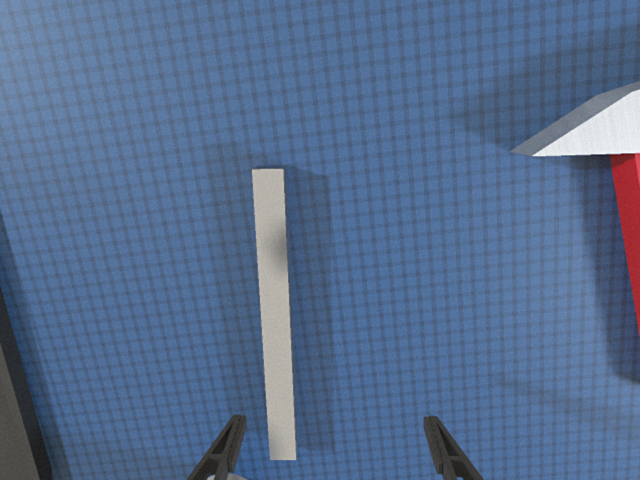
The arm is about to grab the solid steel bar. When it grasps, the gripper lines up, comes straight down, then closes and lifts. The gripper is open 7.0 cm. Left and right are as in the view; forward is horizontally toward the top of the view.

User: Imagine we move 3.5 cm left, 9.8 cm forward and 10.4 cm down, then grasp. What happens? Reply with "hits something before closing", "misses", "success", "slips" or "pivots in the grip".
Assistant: misses
